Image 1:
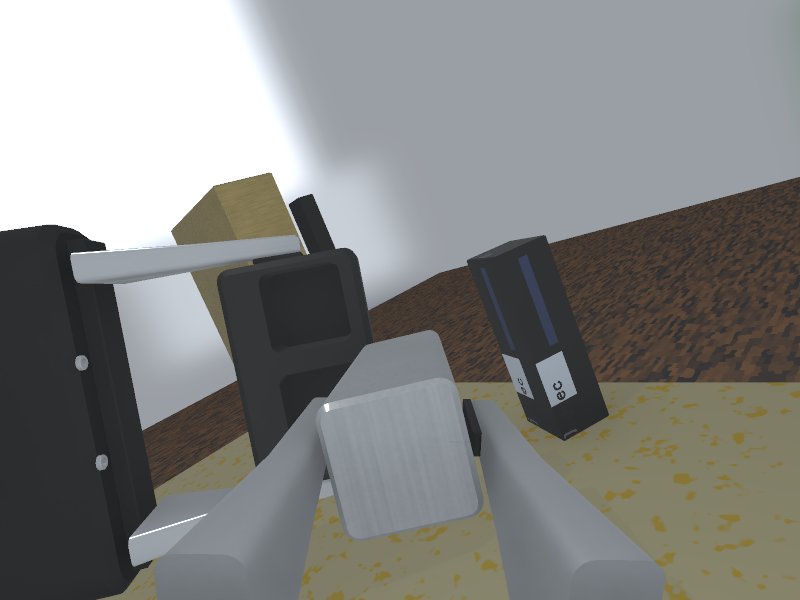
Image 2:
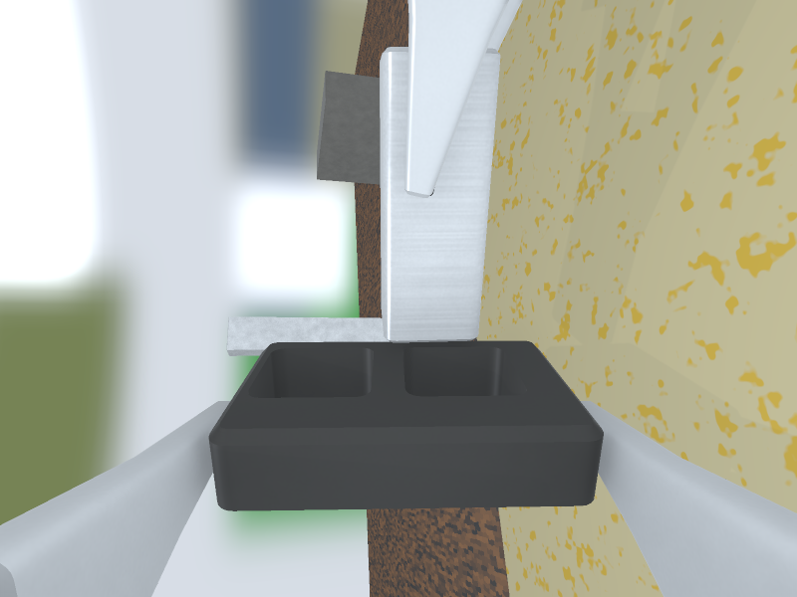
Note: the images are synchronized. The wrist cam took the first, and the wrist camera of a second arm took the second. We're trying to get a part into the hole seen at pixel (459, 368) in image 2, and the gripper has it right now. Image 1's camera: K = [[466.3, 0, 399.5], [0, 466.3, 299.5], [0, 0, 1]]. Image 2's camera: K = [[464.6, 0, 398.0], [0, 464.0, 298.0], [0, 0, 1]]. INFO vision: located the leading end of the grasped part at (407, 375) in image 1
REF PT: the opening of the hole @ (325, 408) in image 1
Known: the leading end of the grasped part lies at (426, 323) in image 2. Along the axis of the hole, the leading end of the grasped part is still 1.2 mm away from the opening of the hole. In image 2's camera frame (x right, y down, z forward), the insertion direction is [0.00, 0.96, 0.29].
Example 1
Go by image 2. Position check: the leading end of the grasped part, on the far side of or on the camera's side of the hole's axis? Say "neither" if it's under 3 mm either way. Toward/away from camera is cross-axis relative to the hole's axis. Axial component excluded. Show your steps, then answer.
Image 2: tip at (426, 323), hole at (459, 368)
Image 1: tip at (407, 375), hole at (325, 408)
Let g be the gap along the axis, d the offset away from image 2's camera, and s the offset to the right in image 2
s ≈ -9.6 mm
In image 2 it looks 13.7 mm out along the axis: 0.9 g + 0.43 d + 0.02 s = 13.7
In image 1 it looks 22.5 mm across the axis (right is positive): 0.89 d + 0.45 s = 22.5
Solving: g = 1.0 mm, d = 30.1 mm
So: Far side
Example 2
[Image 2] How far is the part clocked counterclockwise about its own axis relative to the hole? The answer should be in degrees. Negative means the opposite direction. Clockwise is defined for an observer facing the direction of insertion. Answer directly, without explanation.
3
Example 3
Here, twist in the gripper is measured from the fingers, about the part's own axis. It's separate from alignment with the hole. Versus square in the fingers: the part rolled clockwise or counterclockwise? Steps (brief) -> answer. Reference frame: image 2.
Across its tip, its midline runs from (386, 324) to (466, 322)
Square in the fingers, that would run from (386, 320) to (467, 326)
So it's rolled about 15° counterclockwise
So: Counterclockwise
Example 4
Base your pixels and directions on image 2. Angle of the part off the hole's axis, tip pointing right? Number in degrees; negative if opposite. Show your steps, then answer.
Tip at (426, 323)
30 mm back along its center line: (429, 231)
If it were straight, that would be at (428, 229)
The difference has a component of 1.5 px right
At about 3.37 px/mm, that's 1.5 / 3.37 = 0.4 mm
Its back end leans asin(0.4 / 30) = 1° that way, so its tip points left
So: -1
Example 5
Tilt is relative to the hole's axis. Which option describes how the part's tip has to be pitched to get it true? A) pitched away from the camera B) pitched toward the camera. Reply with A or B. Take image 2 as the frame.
B
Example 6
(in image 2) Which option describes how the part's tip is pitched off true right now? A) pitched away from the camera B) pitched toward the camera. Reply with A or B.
A
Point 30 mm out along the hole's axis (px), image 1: (313, 435)
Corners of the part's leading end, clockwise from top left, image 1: (363, 348), (434, 331), (451, 402), (380, 418)
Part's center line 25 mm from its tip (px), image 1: (405, 393)
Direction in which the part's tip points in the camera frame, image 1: [0.04, -0.06, 1.00]
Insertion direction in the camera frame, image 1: [-0.05, -0.04, 1.00]
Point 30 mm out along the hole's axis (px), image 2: (464, 253)
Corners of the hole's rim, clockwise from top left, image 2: (402, 347), (501, 346), (530, 395), (405, 396)
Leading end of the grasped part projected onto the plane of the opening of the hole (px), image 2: (426, 327)
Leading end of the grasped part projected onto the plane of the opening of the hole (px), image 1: (407, 374)
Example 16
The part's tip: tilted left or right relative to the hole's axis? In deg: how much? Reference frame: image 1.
5° right
